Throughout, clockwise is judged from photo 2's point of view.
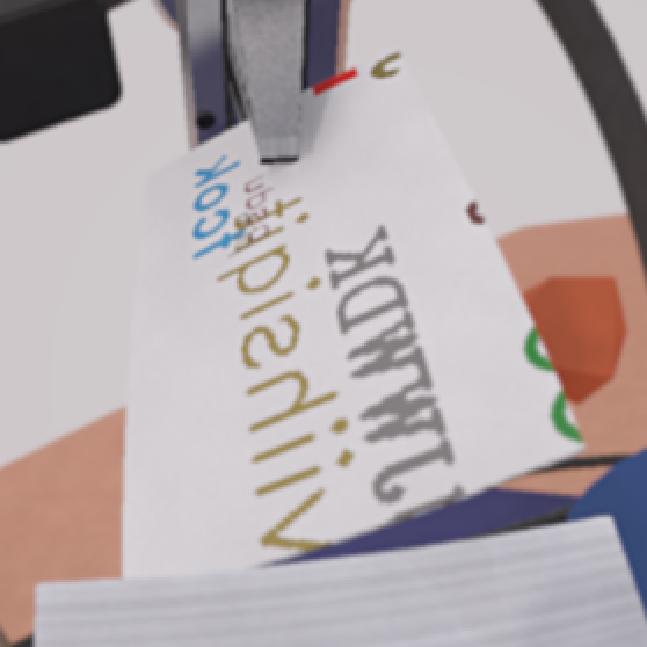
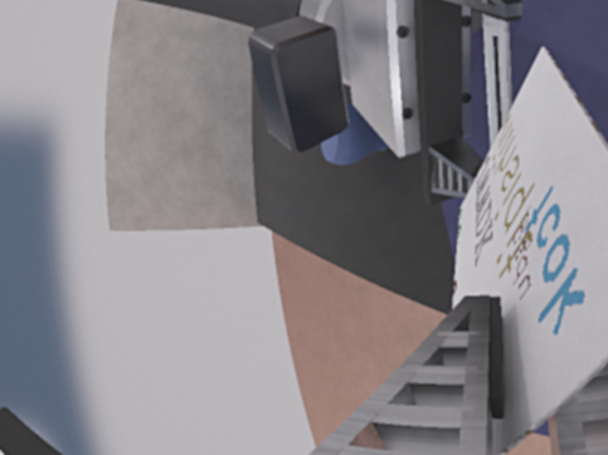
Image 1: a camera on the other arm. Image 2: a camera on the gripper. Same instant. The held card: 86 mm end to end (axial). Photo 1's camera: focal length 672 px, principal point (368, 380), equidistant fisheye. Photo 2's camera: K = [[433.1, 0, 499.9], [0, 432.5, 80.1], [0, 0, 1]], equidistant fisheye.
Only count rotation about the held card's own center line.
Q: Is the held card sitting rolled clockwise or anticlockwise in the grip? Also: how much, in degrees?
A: 28° clockwise
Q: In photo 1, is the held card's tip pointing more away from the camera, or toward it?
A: Toward
